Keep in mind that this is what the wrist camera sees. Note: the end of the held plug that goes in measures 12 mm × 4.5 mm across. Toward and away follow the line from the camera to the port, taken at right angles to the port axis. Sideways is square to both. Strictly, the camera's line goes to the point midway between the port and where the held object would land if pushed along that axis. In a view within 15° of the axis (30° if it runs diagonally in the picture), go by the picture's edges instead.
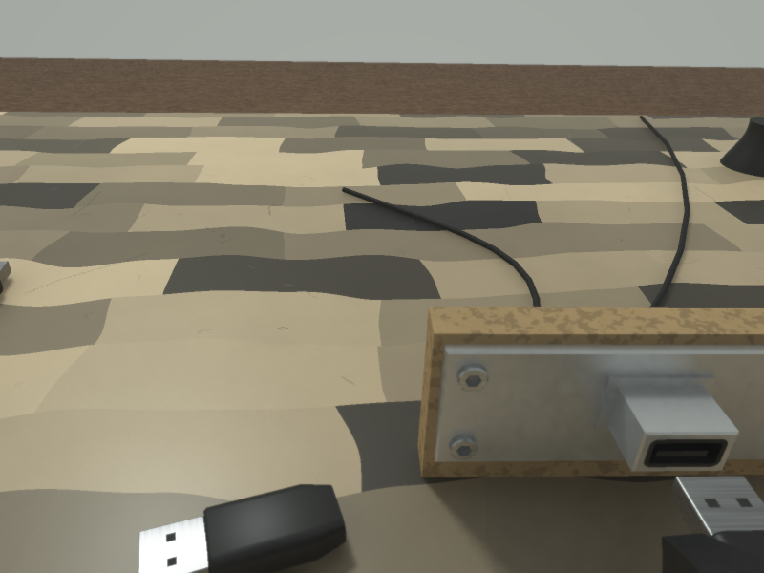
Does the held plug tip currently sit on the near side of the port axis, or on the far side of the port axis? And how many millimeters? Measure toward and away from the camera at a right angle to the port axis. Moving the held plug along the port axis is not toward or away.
0.0 mm

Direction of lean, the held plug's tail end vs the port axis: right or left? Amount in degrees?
right, 0.2 degrees
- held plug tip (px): (705, 484)
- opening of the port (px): (685, 453)
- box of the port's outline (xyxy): [647, 442, 723, 463]
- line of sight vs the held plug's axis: 55.5 degrees
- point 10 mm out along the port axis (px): (714, 498)
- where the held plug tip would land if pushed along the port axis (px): (685, 453)
